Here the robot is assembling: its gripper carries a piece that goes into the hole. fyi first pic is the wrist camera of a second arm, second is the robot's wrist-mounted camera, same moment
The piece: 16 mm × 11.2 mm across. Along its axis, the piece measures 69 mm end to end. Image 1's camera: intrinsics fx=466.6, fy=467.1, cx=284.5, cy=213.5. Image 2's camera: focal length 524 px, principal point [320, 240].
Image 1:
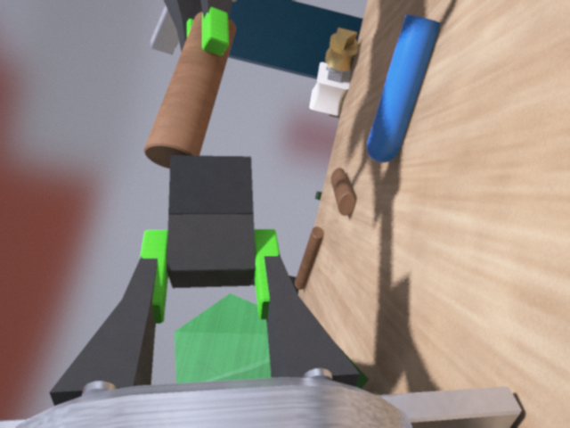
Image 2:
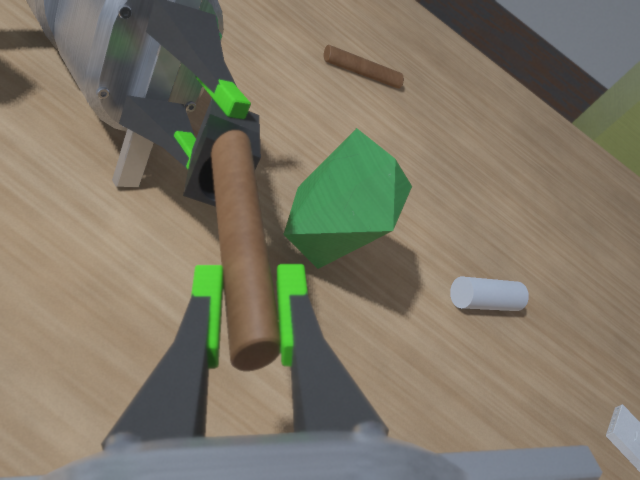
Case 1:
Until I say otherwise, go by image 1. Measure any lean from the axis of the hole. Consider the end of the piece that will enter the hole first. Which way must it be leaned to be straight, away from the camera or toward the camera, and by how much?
Away from the camera, 11°

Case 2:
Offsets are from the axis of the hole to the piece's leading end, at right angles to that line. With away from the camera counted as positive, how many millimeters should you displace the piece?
0.6 mm

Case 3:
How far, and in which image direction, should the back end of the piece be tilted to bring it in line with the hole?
12° to the left

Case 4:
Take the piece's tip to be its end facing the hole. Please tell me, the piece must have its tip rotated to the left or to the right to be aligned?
To the right.

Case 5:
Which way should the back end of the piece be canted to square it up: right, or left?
It should be canted left.

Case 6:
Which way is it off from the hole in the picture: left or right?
Left

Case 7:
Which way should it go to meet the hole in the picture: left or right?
Right

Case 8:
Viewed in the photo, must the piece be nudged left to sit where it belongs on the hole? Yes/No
No
